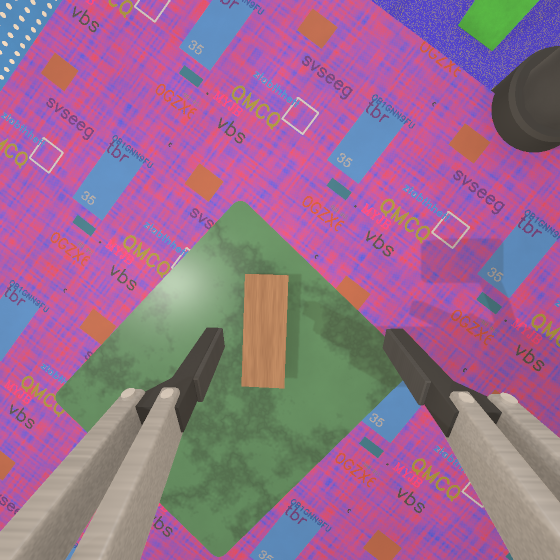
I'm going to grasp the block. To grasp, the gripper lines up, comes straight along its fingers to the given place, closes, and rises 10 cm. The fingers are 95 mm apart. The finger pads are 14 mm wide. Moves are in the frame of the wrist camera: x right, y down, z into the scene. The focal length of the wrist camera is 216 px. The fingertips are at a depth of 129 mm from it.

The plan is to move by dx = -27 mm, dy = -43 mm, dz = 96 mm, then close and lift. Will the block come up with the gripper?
Yes

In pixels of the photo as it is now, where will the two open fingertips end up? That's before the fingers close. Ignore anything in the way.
(222, 271) and (312, 271)

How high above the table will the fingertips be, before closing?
9 mm

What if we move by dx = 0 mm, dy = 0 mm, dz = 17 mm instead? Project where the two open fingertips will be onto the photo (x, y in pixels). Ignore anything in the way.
(230, 330) and (371, 331)

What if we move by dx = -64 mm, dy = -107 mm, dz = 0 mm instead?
(117, 160) and (275, 157)

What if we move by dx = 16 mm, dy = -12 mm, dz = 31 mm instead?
(256, 310) and (385, 310)

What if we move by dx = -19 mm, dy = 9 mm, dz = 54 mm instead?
(217, 330) and (330, 331)

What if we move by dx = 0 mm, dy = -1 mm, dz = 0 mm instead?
(224, 335) and (384, 336)

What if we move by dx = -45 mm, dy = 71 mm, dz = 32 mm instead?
(175, 421) and (302, 423)

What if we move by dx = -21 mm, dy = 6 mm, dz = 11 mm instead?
(196, 341) and (342, 342)

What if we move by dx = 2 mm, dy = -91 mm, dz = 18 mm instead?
(233, 197) and (374, 195)
